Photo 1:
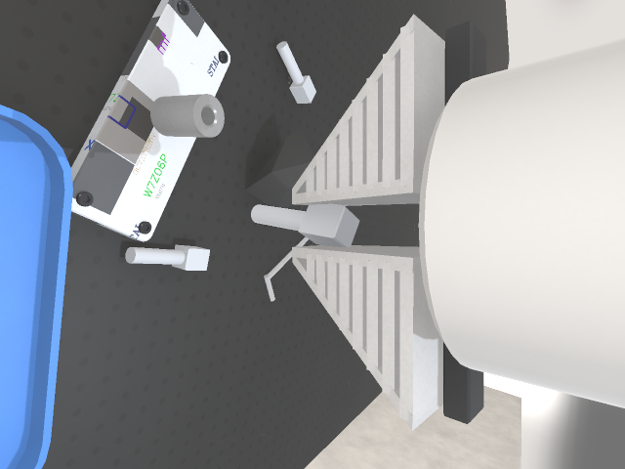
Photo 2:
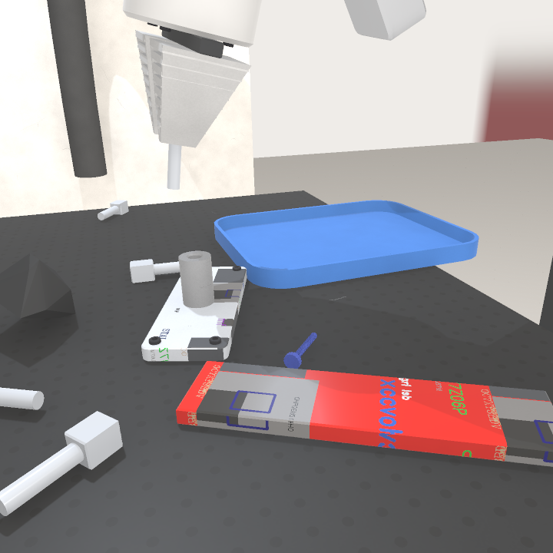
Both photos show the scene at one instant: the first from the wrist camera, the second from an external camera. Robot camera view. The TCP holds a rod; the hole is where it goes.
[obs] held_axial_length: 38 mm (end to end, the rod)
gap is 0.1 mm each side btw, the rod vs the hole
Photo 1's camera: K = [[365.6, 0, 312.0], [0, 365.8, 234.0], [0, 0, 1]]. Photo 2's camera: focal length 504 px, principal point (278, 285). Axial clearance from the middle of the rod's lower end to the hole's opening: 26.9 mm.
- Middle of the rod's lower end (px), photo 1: (258, 213)
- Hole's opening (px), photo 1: (209, 116)
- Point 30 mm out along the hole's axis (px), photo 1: (272, 115)
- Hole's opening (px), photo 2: (194, 256)
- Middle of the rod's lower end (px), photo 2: (173, 188)
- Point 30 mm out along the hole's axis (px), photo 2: (189, 195)
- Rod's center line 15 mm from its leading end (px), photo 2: (174, 159)
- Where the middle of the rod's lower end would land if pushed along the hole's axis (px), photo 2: (178, 237)
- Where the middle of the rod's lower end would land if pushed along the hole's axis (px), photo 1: (204, 205)

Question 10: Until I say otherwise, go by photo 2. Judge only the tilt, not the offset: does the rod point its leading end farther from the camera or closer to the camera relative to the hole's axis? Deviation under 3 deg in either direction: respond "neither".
neither

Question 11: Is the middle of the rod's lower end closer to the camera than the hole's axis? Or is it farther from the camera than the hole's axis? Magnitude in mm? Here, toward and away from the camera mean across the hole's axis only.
33 mm farther

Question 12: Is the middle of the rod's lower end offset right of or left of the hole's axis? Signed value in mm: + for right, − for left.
-7

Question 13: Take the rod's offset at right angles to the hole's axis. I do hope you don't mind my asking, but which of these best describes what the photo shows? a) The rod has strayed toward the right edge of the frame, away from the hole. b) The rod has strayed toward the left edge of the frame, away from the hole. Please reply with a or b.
b

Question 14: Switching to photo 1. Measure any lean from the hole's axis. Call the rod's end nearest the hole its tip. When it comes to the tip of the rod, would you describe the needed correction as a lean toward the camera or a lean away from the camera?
Toward

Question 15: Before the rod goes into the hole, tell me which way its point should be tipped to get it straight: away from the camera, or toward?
Toward
